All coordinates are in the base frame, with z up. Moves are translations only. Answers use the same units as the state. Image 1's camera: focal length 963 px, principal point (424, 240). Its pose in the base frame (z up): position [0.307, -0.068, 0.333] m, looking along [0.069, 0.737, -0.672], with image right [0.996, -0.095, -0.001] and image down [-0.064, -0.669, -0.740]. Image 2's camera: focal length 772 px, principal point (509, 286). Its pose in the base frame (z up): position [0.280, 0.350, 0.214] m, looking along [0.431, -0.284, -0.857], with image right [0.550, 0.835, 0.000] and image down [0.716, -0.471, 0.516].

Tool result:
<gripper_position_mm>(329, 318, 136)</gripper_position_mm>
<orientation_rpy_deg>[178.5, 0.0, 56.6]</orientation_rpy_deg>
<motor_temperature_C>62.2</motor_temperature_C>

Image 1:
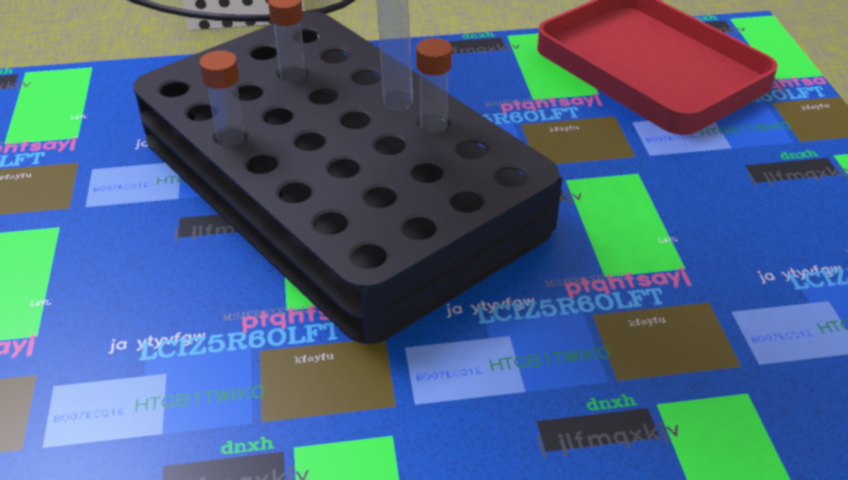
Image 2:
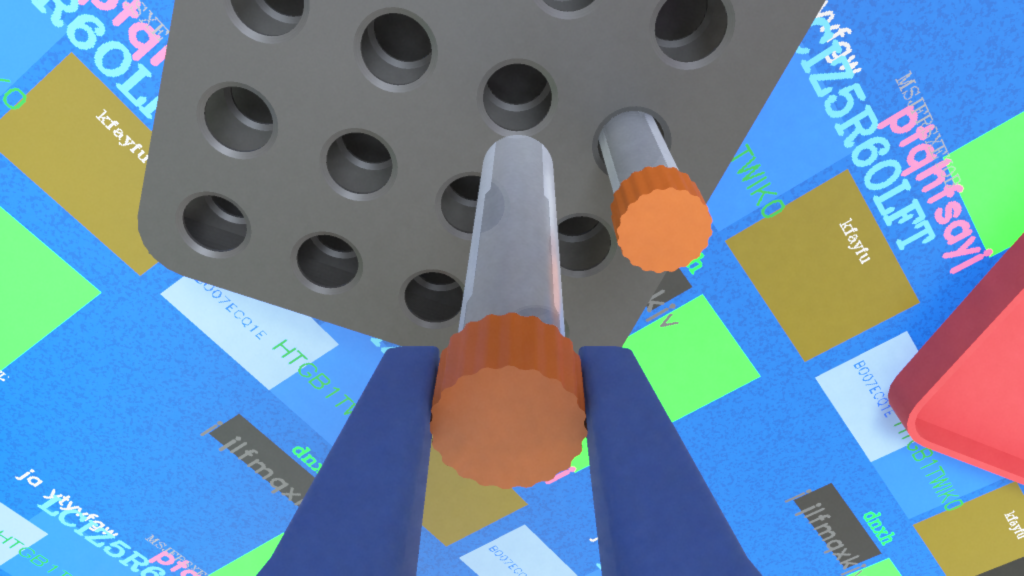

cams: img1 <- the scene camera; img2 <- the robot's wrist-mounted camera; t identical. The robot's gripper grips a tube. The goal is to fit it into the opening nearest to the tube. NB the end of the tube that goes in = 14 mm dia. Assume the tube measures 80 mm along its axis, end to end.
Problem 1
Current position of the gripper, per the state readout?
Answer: (329, 318, 136)
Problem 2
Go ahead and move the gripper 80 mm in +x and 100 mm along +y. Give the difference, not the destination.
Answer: (80, 100, 0)
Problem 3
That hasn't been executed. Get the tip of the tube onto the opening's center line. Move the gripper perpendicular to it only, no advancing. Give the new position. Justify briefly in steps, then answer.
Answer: Now at (329, 318, 136)
Move by (-4, 3, 0)
x: 329 - 4 = 325
y: 318 + 3 = 321
z: 136 + 0 = 136
Final answer: (325, 321, 136)
